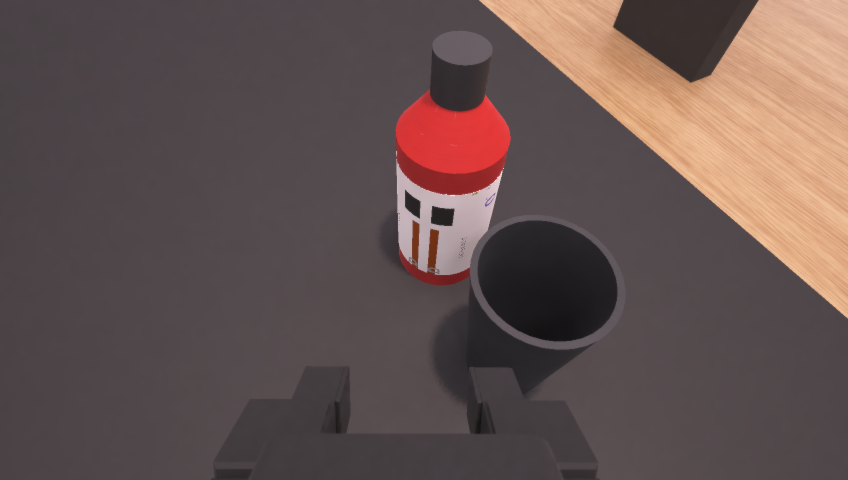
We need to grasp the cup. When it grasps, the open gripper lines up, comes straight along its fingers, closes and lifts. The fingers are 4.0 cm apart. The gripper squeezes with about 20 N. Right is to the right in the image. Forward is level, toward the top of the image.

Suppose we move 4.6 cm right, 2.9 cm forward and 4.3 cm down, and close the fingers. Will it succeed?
No.

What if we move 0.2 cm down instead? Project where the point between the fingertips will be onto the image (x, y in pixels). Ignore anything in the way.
(409, 392)

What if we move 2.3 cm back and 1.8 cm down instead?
(407, 472)

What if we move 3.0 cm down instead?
(408, 412)

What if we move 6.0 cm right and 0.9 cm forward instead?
(578, 365)

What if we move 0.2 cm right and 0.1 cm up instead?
(413, 389)

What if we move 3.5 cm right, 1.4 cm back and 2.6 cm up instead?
(535, 416)
